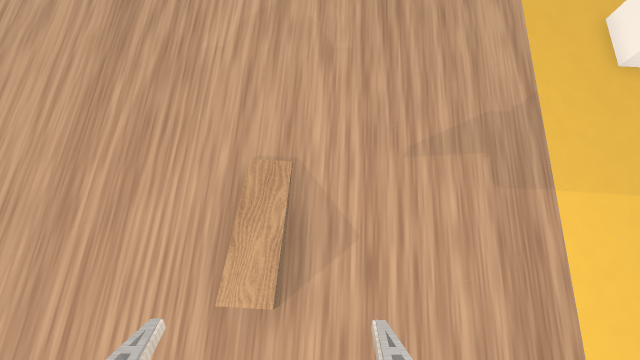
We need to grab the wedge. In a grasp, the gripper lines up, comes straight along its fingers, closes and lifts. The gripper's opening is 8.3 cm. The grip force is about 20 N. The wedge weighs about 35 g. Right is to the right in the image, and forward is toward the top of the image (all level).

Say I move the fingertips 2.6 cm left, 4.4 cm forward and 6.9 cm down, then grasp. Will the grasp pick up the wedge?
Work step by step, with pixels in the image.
Open fingertips: (182, 236) and (310, 237)
Their height above the table: 1.3 cm
Way in: clear.
The fingers overlap it by 2.3 cm from their tips.
Width at the pads: 3.1 cm
Once gripped, the pads press on it head-on.
Weight: about 35 g
Center of mass: (258, 246)
The pads can hold that.
Answer: Yes.

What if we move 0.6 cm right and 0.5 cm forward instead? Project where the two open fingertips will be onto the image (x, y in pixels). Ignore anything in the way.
(181, 308) and (385, 309)

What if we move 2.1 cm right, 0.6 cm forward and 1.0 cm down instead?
(226, 304) and (414, 305)

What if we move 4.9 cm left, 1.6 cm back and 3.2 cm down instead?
(87, 352) and (261, 353)

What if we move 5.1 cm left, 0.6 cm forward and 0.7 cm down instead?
(54, 306) and (249, 307)
